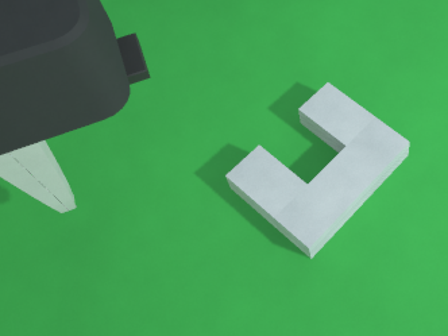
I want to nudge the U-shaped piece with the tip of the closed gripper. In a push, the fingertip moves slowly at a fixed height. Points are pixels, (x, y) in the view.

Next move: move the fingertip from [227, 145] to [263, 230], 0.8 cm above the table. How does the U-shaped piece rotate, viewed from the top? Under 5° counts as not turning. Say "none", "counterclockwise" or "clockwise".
counterclockwise
